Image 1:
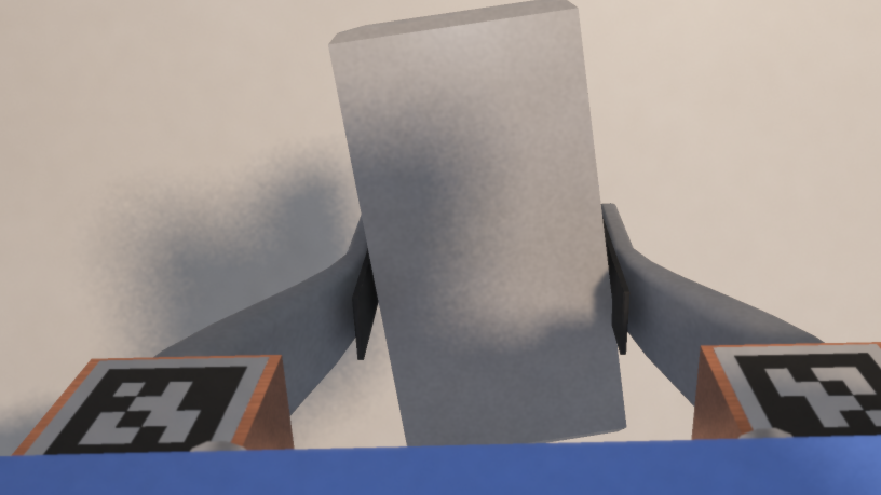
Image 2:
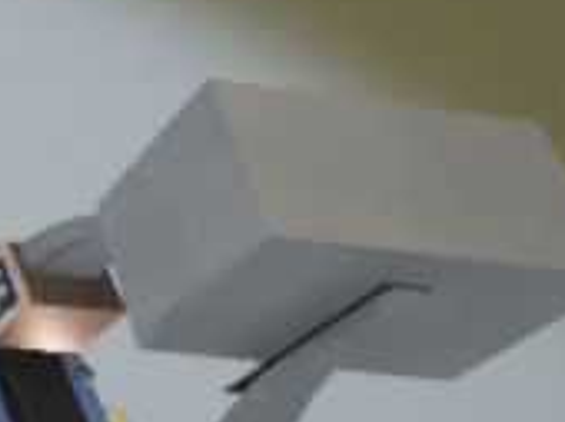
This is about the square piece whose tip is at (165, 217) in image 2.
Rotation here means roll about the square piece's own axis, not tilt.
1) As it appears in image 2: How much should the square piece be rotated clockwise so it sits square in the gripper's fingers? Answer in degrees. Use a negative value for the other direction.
-2
